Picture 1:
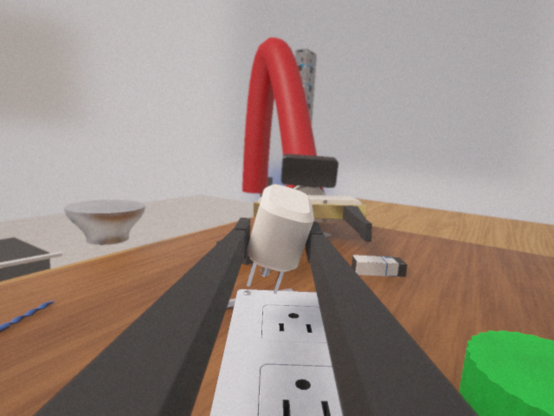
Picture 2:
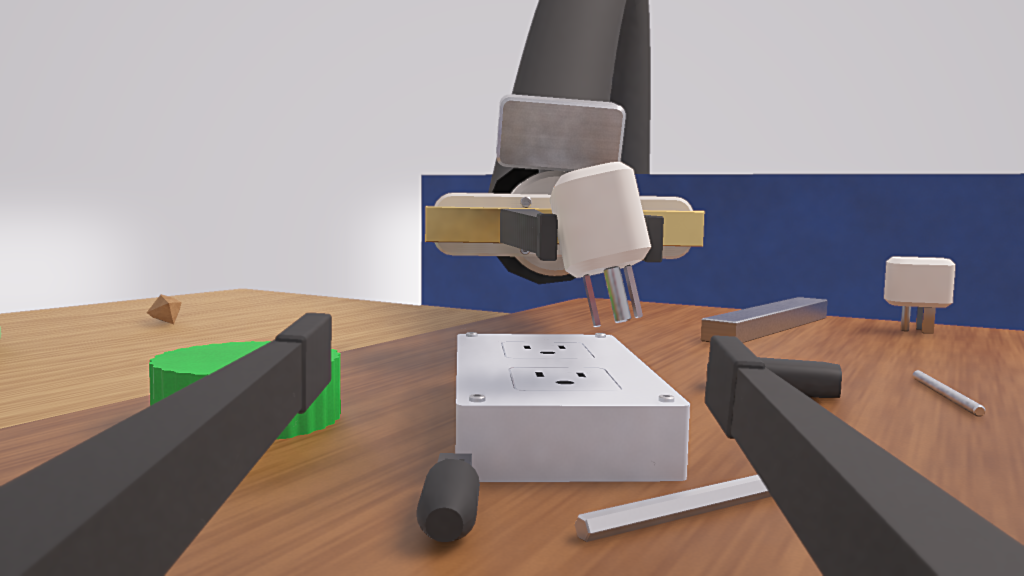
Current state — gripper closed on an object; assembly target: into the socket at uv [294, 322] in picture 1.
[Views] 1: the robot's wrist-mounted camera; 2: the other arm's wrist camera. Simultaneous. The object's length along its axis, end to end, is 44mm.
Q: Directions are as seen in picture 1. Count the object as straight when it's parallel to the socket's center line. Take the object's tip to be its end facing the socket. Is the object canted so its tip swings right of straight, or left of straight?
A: Left

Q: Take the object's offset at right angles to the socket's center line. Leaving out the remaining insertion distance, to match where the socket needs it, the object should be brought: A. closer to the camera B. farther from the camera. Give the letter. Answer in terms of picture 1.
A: A

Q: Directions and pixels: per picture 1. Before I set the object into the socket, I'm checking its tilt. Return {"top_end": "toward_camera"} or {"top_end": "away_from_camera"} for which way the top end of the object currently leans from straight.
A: {"top_end": "toward_camera"}

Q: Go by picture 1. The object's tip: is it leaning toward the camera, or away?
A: away

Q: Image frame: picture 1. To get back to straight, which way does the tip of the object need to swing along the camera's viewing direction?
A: Toward the camera

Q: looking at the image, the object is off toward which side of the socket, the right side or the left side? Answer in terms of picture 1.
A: the left side

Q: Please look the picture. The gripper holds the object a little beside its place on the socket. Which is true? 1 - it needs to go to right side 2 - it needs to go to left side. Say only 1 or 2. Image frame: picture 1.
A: 1

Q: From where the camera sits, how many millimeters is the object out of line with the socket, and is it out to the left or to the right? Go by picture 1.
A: 16.2 mm, to the left
